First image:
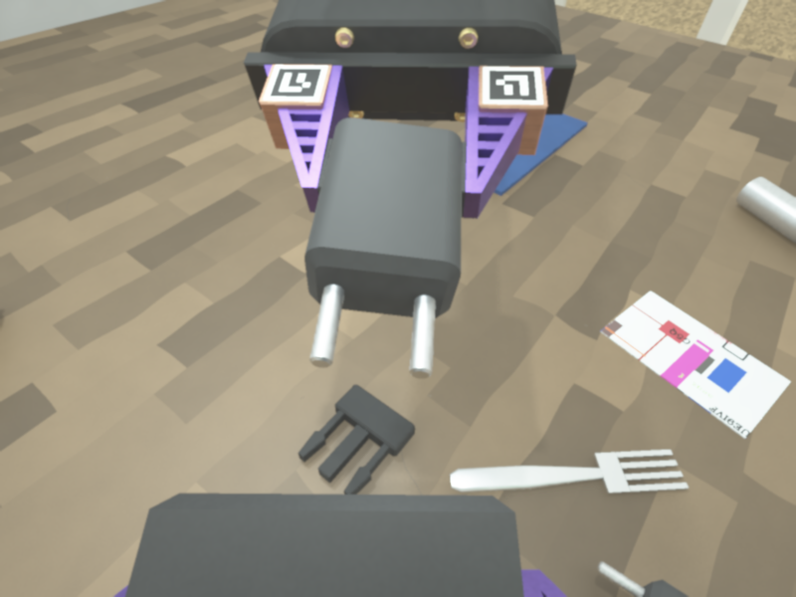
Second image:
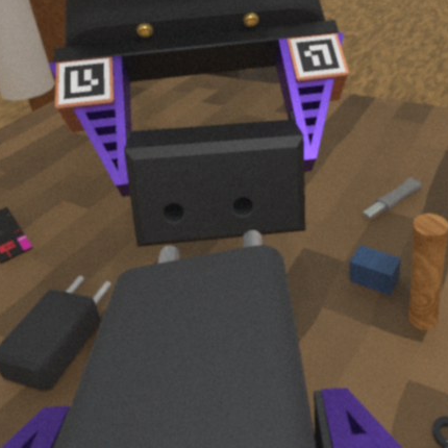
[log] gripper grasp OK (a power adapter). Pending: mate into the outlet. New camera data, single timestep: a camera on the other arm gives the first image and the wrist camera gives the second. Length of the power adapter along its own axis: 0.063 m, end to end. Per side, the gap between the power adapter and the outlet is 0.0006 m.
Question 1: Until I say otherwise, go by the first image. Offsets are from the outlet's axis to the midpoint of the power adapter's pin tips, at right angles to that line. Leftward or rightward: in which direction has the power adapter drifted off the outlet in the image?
Leftward
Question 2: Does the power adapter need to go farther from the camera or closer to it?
Farther from the camera, by 3 mm.
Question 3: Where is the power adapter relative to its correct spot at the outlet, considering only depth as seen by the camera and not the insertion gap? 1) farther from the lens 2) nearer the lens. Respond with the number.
2
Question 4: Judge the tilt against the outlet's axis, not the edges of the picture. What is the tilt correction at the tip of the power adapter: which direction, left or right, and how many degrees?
Right, 4°
